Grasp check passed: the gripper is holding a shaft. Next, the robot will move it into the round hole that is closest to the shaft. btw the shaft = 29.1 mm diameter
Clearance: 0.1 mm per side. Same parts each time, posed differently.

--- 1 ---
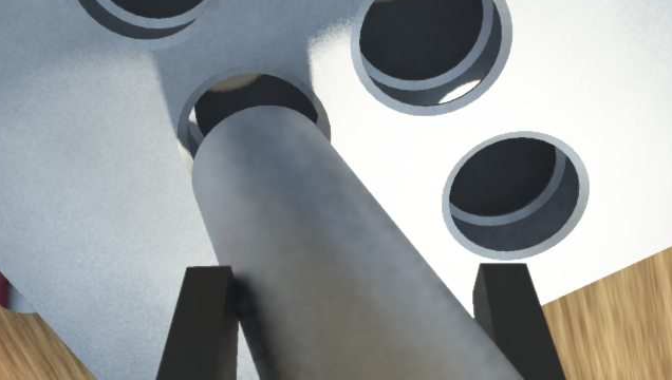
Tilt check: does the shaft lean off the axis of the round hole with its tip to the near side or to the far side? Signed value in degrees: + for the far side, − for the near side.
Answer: 2
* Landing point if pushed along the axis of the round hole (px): (261, 149)
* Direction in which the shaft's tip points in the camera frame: [-0.27, -0.38, 0.89]

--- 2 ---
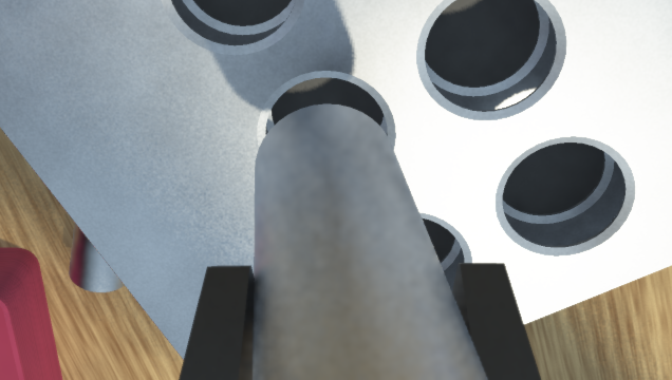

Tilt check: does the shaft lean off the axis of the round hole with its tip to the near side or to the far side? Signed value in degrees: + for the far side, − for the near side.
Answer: 2
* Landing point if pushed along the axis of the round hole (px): (326, 120)
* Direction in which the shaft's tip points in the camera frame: [-0.04, -0.38, 0.92]

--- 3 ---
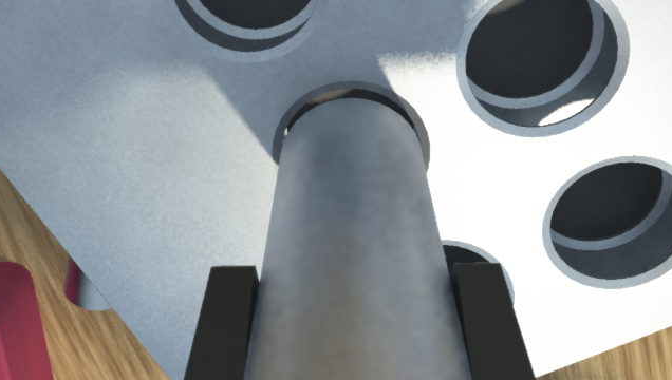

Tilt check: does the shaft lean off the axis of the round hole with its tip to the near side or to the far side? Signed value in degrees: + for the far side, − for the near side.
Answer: 0
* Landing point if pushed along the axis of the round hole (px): (350, 155)
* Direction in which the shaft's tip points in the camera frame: [0.06, -0.41, 0.91]

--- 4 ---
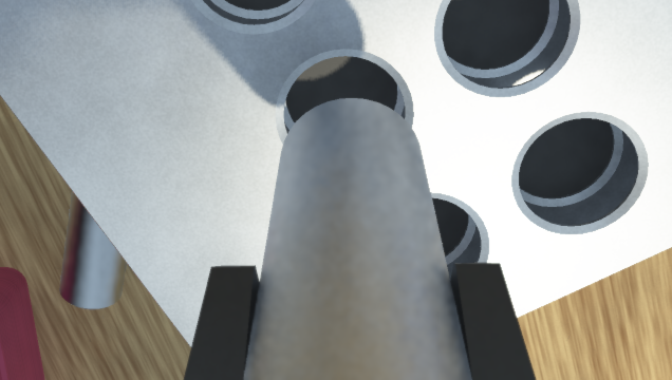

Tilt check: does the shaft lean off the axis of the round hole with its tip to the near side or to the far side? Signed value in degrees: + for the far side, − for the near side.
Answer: -3
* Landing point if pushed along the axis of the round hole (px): (344, 116)
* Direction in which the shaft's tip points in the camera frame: [0.06, -0.41, 0.91]

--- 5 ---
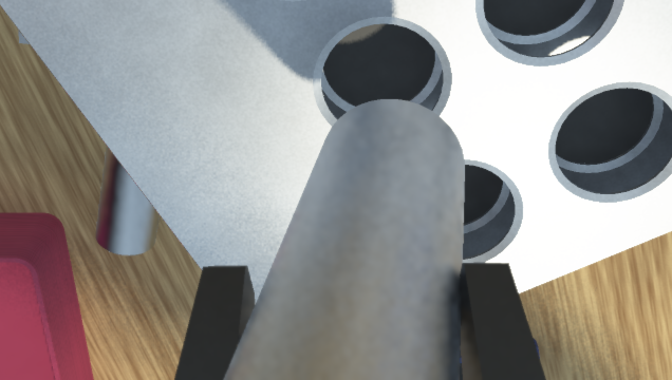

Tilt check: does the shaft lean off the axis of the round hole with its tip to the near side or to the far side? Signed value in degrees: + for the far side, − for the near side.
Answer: 3
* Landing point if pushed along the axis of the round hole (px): (383, 101)
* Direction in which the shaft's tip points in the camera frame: [0.22, -0.41, 0.89]

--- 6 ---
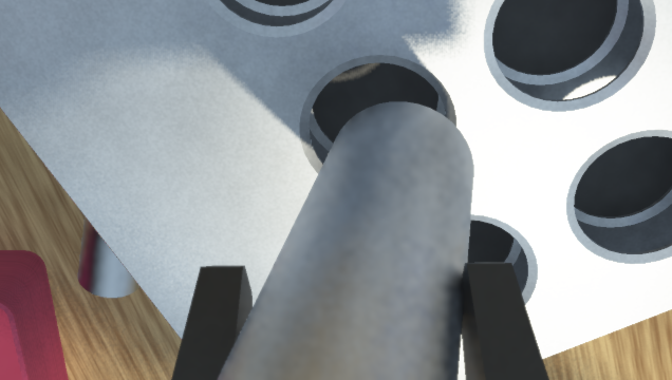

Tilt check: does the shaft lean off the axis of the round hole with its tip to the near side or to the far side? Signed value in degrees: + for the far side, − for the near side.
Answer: 2
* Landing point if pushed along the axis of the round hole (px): (399, 149)
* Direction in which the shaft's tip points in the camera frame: [0.25, -0.39, 0.89]

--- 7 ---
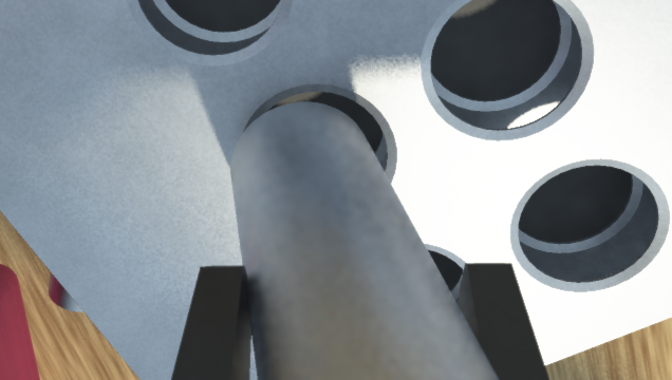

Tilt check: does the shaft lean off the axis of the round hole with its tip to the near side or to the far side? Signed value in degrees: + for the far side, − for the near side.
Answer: 2
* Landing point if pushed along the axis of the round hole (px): (300, 158)
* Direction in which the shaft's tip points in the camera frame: [-0.13, -0.39, 0.91]

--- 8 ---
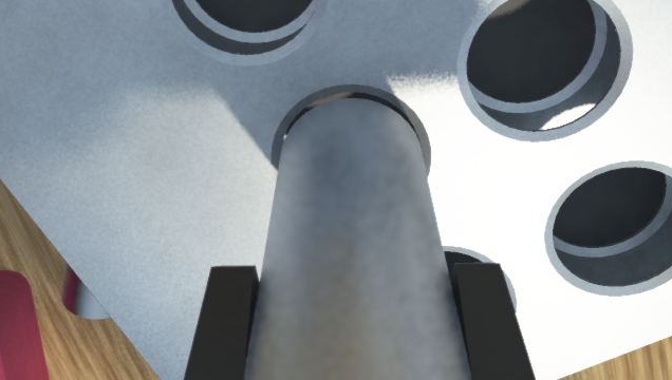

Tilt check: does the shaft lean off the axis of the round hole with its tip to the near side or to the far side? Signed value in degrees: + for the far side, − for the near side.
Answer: -1
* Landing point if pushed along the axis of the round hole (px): (350, 159)
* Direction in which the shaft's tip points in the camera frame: [0.06, -0.41, 0.91]
